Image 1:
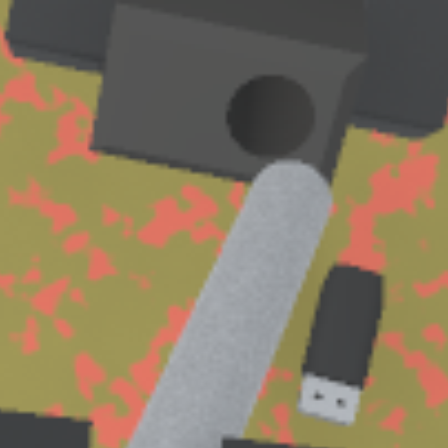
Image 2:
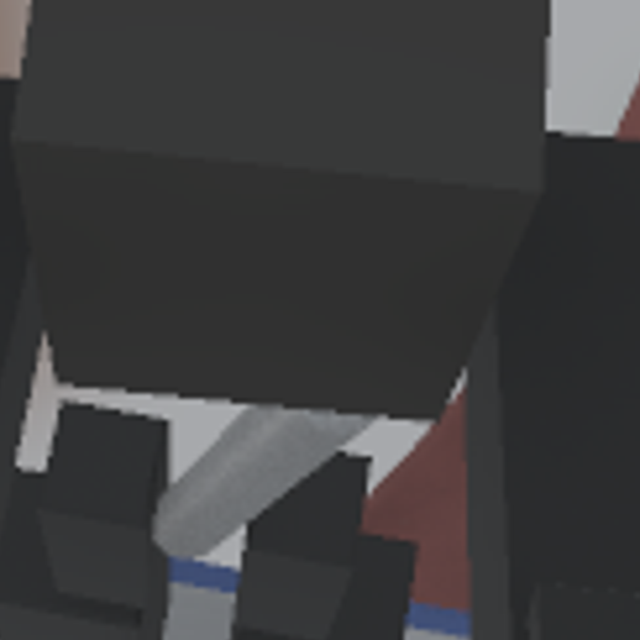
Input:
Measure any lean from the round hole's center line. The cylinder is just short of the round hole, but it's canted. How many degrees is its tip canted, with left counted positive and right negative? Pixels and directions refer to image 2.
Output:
-11.1°
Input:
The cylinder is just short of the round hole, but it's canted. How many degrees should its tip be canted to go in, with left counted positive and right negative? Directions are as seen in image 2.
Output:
+11.1°
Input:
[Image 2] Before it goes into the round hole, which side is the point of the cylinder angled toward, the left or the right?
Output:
It's angled toward the right.
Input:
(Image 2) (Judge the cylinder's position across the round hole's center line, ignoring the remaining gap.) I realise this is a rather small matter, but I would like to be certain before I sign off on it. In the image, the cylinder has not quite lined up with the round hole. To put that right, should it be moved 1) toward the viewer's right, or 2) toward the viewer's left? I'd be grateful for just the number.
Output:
2
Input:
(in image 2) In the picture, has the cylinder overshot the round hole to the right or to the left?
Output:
It has overshot to the right.
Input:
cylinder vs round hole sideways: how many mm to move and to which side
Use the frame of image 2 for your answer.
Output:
2.9 mm, left
